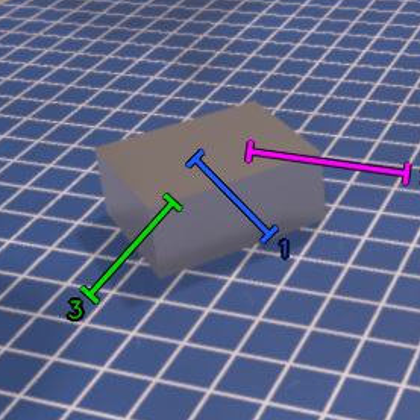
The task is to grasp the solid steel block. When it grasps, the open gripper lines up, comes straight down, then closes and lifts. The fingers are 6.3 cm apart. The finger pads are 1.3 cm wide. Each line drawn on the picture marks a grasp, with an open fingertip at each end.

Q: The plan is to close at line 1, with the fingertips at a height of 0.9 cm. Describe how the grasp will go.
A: It's held firmly, and lifts cleanly.
